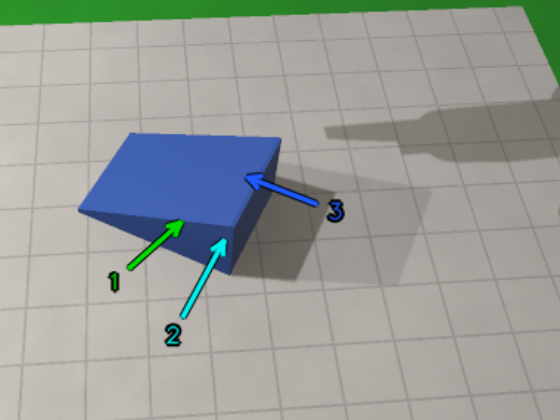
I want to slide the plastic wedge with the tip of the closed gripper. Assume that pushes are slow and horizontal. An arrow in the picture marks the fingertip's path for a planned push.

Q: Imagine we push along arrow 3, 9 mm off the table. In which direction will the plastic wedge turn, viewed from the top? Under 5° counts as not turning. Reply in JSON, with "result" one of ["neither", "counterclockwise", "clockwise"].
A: {"result": "counterclockwise"}
